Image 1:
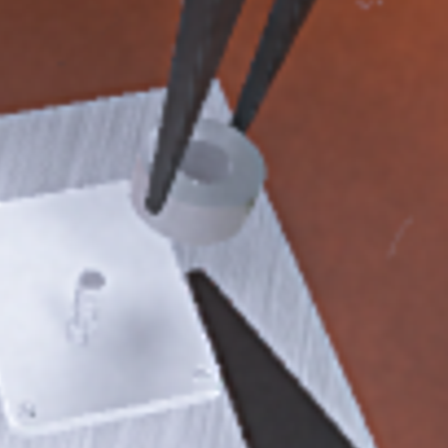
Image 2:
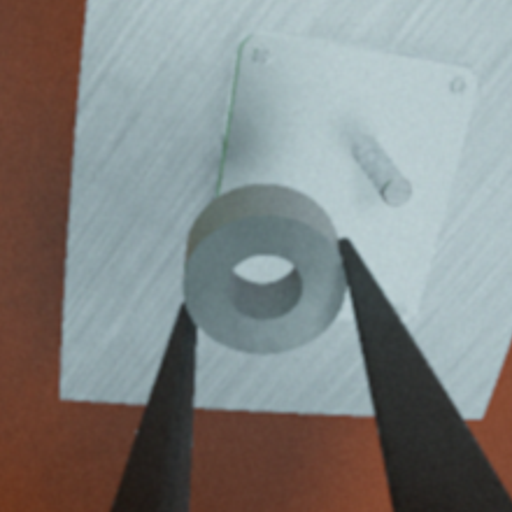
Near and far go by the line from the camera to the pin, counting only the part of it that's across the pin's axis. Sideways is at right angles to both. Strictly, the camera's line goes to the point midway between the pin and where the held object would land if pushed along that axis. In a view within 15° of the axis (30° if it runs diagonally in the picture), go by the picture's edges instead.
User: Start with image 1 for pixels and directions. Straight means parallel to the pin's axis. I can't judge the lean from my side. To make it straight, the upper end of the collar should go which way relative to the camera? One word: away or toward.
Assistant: toward
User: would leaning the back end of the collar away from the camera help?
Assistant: no
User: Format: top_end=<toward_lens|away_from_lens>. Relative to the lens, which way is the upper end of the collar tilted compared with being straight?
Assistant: top_end=away_from_lens
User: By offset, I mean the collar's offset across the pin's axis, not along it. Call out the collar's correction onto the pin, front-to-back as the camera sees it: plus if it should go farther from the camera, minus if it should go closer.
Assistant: -25.7 mm
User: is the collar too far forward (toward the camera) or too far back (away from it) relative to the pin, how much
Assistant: too far back, 25.7 mm
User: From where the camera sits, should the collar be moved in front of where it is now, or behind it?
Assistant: in front
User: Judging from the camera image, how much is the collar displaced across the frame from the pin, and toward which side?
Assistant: 18.9 mm toward the right
